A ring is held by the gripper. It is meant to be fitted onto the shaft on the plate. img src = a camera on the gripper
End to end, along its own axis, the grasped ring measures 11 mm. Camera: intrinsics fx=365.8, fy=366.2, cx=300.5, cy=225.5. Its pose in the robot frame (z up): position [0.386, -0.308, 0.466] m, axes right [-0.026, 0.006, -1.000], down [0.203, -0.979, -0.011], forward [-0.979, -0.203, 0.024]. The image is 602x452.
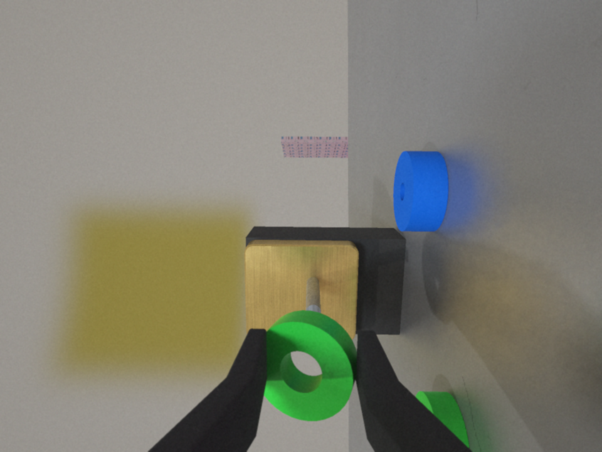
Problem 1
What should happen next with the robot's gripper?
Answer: Tilt the ring's back end 17° right and 3° away from the camera, pivoting on its leading end. Shift the ring 4.4 mm away from the camera. Then guide it straight on.
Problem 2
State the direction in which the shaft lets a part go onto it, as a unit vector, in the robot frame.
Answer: [-1.00, 0.00, 0.00]
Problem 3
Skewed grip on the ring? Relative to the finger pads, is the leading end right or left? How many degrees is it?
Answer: right, 17°
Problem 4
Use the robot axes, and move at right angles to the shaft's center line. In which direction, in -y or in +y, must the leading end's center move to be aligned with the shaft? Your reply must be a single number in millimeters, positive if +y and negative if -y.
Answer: -4.3
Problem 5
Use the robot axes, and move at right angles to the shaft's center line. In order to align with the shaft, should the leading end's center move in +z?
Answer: no
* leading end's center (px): [310, 356]
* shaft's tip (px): [313, 312]
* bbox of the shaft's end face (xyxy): [305, 304, 320, 319]
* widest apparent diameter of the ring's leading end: 100 px
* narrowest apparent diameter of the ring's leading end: 84 px
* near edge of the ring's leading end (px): [310, 310]
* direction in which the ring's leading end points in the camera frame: [0.31, -0.15, 0.94]
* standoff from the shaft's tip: 45.7 mm
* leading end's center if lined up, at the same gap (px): [314, 367]
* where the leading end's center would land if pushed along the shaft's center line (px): [310, 303]
